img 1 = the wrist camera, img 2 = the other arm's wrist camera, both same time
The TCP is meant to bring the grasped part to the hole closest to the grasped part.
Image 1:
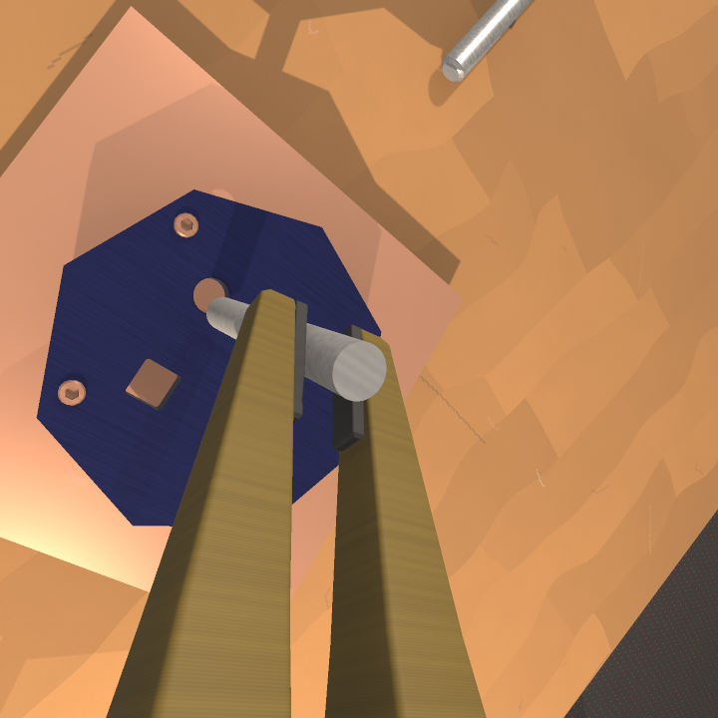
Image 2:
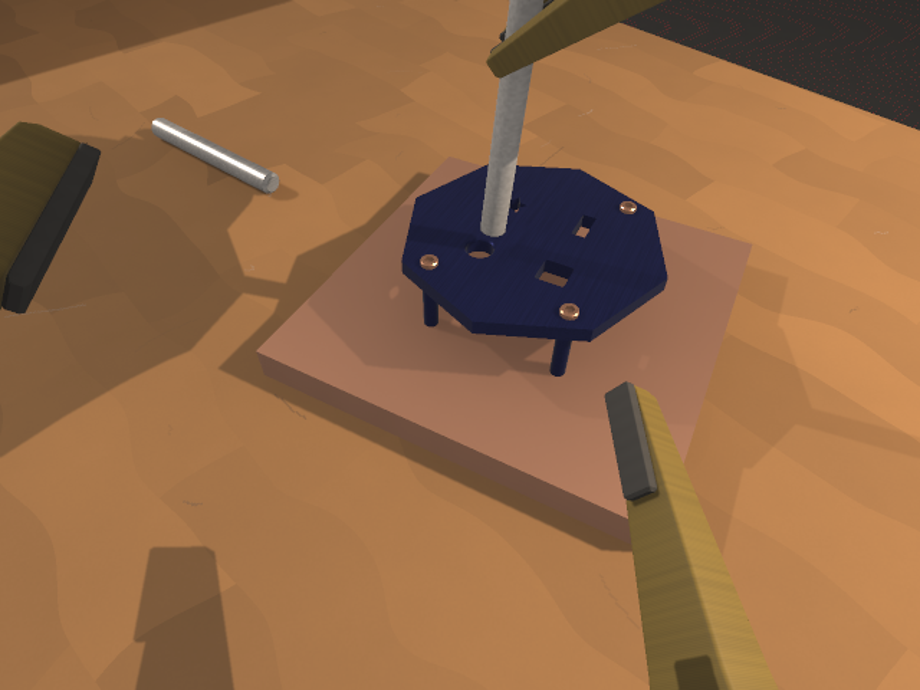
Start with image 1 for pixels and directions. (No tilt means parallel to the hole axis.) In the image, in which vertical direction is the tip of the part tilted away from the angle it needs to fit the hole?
Up

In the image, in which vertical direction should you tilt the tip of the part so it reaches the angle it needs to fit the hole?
Down

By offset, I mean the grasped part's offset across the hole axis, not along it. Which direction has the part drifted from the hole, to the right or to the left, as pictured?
It has drifted to the right.

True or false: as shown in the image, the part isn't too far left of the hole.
True

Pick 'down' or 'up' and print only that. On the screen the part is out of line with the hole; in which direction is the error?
down

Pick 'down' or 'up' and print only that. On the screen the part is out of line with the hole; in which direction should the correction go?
up
